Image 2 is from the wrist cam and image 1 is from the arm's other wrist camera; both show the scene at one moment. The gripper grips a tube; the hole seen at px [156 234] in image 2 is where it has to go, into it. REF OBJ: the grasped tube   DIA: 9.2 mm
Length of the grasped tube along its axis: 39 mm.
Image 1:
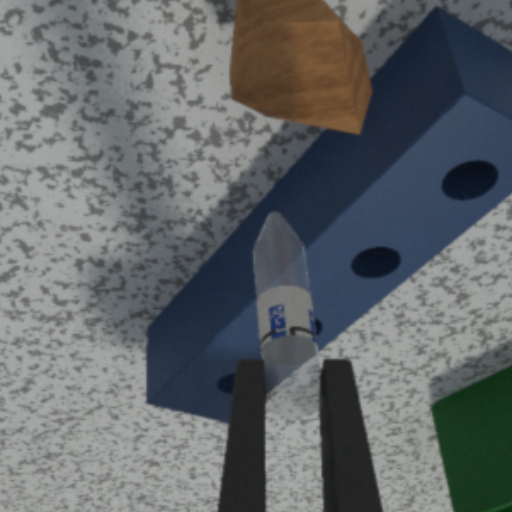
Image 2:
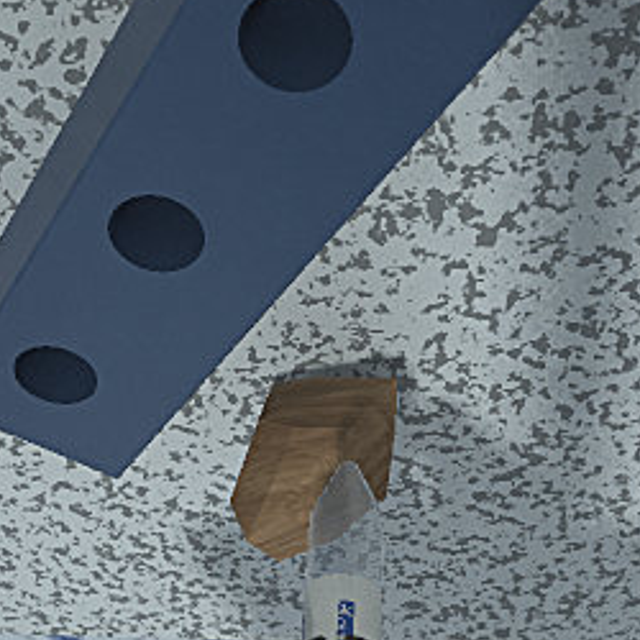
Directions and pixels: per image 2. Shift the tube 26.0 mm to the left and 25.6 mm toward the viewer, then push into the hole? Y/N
Yes. It's already straight, so go ahead.
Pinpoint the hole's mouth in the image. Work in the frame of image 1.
[375, 263]
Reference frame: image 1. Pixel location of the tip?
[274, 215]
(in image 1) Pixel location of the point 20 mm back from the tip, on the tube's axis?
[284, 303]
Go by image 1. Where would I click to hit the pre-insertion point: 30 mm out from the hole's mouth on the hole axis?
[399, 380]
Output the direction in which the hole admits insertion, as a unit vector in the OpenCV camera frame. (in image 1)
[-0.07, -0.81, 0.59]
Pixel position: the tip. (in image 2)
[348, 466]
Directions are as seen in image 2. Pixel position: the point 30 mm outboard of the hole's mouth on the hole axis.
[119, 437]
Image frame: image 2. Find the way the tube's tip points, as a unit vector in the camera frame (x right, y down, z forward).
[0.07, -0.84, 0.54]
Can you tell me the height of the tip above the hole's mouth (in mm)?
9.8 mm
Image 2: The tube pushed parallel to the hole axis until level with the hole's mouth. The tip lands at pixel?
[351, 408]
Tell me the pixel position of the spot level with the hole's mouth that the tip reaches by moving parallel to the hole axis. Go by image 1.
[270, 177]
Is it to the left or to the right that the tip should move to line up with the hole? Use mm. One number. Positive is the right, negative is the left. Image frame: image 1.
18.4
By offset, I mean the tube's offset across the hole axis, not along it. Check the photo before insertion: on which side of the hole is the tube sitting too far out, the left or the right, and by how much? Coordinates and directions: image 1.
The left, 18.4 mm
